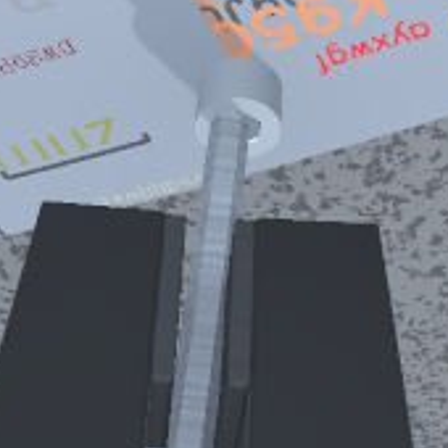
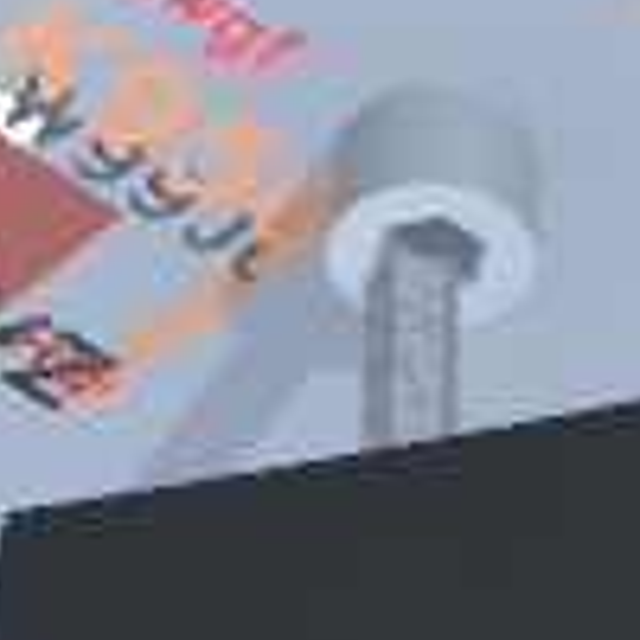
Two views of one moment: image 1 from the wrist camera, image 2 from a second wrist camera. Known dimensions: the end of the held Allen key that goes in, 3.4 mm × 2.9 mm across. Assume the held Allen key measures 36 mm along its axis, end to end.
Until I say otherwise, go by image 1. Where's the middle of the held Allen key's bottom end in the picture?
(230, 122)
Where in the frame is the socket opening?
(237, 128)
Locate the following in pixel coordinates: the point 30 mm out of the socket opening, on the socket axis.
(214, 426)
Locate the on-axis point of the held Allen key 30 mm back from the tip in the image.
(191, 423)
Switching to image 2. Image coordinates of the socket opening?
(431, 257)
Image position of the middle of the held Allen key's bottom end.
(412, 279)
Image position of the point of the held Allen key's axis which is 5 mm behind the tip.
(410, 385)
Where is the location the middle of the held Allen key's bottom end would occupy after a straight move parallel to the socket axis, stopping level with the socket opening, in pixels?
(412, 275)
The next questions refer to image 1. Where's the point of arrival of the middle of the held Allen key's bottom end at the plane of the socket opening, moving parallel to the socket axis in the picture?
(230, 120)
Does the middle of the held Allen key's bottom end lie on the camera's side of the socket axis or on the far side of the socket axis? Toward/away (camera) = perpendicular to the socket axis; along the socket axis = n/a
camera's side
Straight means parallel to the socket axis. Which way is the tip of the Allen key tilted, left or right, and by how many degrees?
Right, 2 degrees
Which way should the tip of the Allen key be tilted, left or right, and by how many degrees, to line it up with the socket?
Left, 2 degrees
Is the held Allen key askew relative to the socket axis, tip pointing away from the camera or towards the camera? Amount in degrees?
towards, 1°
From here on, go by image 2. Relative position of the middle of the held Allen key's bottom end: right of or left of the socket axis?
left
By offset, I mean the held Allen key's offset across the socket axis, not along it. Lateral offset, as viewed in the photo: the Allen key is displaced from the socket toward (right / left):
Left
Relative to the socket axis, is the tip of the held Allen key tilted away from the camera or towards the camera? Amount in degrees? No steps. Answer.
towards, 1°
